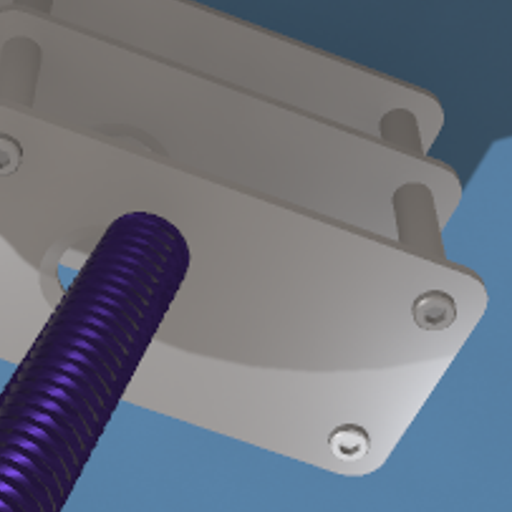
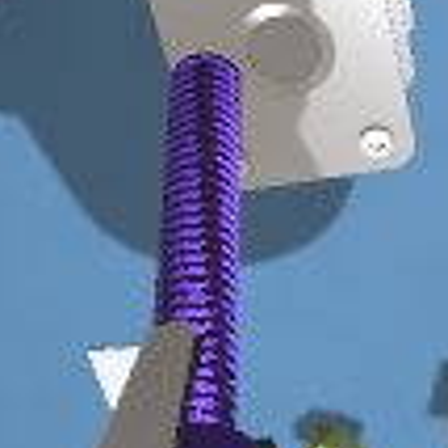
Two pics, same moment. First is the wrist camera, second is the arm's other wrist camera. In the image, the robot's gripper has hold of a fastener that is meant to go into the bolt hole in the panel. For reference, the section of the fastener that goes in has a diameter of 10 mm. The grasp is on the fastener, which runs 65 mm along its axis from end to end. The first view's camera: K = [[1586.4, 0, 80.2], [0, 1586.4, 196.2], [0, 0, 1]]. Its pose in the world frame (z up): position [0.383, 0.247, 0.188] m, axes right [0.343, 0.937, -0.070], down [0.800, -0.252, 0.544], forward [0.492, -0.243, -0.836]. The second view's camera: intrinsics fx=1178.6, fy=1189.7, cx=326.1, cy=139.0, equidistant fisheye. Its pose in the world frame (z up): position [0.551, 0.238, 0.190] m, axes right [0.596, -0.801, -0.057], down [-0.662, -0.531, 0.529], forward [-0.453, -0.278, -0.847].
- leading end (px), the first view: [147, 250]
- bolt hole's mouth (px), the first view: [104, 279]
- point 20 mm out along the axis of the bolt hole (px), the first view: [92, 393]
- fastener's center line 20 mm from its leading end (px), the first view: [87, 352]
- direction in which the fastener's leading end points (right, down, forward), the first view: [0.32, -0.47, 0.82]
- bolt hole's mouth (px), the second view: [283, 51]
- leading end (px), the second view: [206, 77]
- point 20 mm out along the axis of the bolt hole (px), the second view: [269, 125]
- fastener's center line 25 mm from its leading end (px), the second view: [199, 217]
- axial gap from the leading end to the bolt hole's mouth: 6.6 mm
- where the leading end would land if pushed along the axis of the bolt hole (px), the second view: [212, 54]
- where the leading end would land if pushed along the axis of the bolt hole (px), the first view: [149, 215]
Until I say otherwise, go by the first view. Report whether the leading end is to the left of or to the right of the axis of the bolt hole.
right
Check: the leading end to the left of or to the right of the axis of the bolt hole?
right
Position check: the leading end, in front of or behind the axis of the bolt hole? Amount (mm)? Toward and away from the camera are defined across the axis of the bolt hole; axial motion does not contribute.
9.2 mm in front
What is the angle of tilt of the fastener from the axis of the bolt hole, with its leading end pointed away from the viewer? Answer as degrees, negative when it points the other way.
3
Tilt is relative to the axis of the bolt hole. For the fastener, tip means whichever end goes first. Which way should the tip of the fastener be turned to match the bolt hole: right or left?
Left
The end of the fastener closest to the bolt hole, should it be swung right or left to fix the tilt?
It should be swung left.
